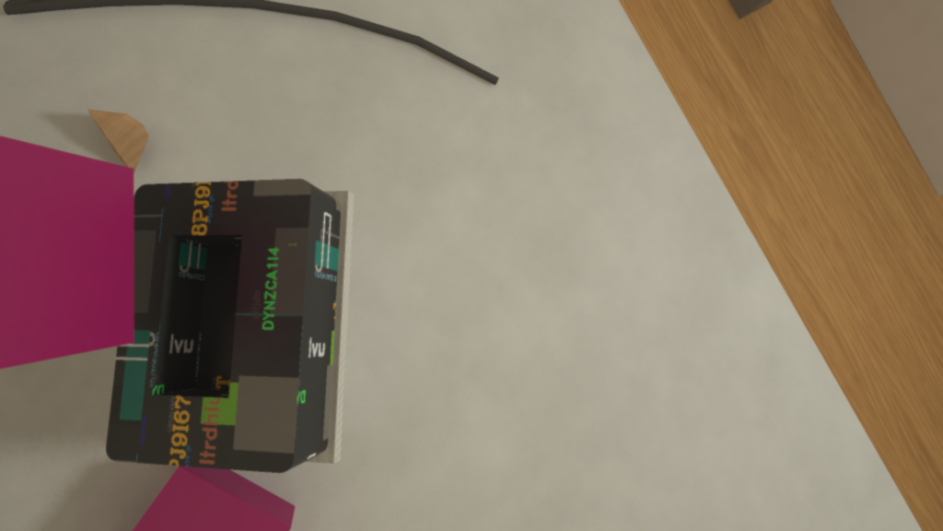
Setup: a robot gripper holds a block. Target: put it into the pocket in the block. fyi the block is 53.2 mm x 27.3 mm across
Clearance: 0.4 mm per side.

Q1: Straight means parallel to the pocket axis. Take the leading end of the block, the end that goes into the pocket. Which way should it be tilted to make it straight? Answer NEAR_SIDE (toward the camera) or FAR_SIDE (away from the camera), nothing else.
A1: NEAR_SIDE

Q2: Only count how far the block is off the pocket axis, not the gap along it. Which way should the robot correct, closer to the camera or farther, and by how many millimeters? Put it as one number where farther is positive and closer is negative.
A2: -23.4 mm

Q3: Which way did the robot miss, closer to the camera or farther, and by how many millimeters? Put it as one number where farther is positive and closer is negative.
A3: +23.4 mm

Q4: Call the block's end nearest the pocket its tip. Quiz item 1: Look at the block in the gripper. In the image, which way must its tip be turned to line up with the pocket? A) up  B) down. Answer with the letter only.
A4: B

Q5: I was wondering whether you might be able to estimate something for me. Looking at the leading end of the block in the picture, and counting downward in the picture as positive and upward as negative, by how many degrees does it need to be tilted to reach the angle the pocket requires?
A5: +7°

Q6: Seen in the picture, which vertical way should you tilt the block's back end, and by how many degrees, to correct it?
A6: Up, 7°

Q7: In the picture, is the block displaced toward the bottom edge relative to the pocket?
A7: No

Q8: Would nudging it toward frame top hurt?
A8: Yes
